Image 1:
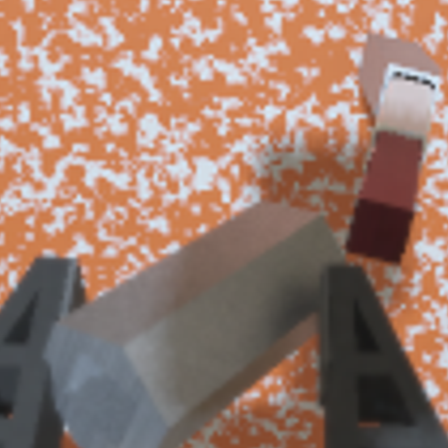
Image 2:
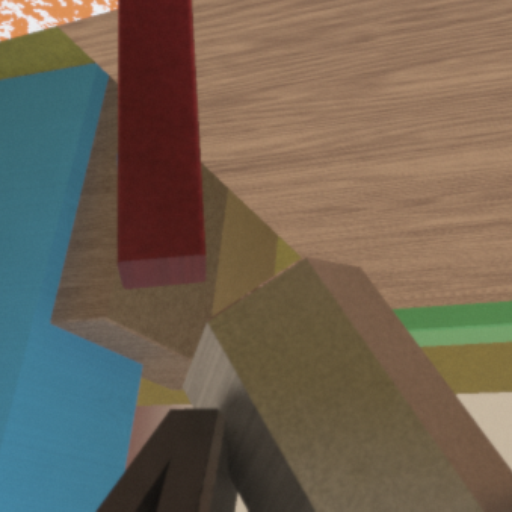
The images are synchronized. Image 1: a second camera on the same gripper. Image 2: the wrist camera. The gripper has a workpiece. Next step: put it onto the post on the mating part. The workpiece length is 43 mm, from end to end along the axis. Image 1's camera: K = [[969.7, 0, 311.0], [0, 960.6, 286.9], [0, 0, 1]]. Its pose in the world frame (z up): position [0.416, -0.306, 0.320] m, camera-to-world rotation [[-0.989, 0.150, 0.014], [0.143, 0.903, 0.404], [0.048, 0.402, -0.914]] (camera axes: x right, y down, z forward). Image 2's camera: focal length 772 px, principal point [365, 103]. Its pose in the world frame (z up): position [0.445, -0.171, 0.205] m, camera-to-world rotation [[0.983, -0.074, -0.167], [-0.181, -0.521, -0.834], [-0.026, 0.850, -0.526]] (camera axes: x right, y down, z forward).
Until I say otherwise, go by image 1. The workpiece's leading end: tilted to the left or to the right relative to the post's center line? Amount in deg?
Right, 22.4°
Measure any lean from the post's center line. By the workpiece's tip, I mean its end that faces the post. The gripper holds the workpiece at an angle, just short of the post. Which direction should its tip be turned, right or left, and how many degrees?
Left, 22.4 degrees
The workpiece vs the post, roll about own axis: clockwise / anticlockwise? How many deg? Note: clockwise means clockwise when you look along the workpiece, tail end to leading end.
Clockwise, 17.3°
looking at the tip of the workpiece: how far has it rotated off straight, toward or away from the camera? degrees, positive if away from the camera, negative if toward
-15.3°
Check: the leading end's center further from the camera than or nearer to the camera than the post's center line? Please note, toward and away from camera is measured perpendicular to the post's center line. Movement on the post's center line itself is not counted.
Further
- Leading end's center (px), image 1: [295, 262]
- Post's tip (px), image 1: [379, 231]
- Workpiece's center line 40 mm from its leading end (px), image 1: [115, 389]
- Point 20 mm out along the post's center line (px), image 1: [369, 275]
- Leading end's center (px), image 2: [273, 322]
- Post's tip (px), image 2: [163, 272]
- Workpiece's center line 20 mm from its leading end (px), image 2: [381, 493]
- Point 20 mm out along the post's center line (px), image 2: [168, 463]
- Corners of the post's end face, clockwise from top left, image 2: [116, 262], [206, 254], [205, 282], [123, 289]
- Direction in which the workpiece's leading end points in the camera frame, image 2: [-0.56, -0.64, 0.53]
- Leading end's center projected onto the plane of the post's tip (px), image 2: [266, 247]
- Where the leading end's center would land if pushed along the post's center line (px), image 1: [303, 244]
